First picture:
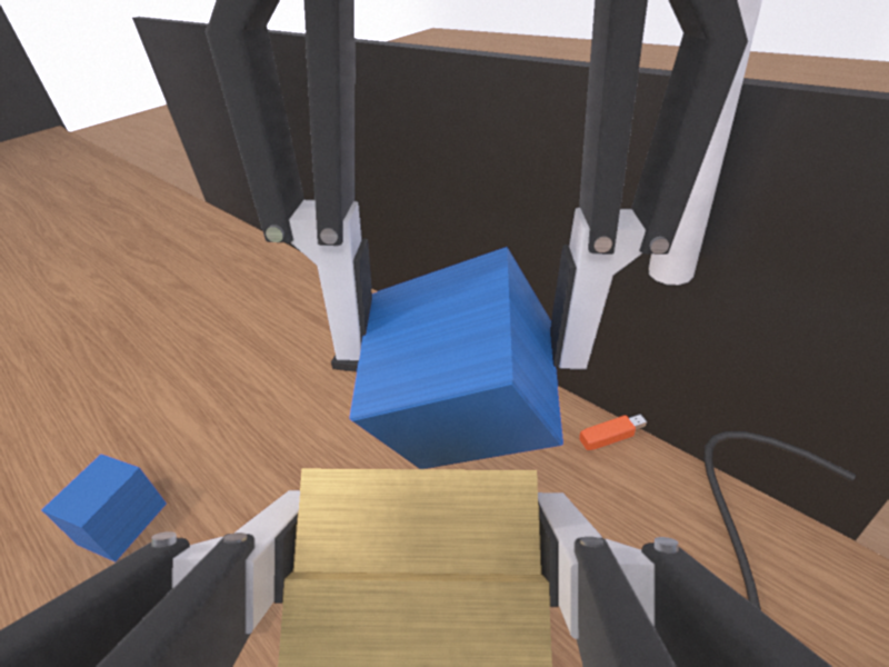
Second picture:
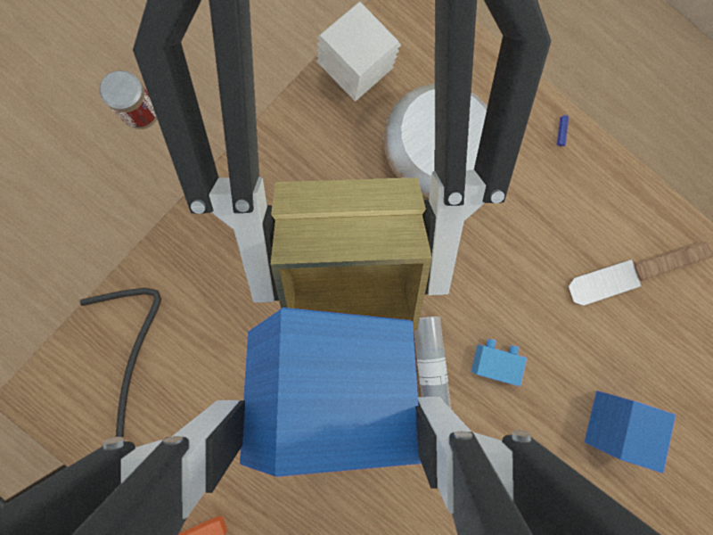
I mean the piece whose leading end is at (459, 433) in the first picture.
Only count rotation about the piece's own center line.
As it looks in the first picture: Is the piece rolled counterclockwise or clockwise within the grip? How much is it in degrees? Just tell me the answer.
Counterclockwise, 28°
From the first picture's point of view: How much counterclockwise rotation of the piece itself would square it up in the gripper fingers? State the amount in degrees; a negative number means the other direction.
-28
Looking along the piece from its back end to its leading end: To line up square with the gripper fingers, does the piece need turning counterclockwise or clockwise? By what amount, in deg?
Counterclockwise, 28°
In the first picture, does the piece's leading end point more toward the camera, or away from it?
Toward
